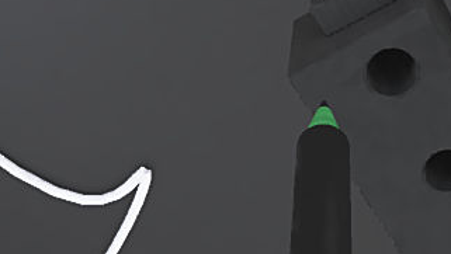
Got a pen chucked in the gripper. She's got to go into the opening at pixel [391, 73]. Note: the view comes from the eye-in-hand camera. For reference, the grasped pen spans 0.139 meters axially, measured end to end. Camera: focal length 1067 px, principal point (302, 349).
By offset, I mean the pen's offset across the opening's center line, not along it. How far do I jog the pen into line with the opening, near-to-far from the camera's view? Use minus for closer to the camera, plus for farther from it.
-3 mm
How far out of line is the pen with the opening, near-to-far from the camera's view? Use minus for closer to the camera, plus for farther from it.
+3 mm
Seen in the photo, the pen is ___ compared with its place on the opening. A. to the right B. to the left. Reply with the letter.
B
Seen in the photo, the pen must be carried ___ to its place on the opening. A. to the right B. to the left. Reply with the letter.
A
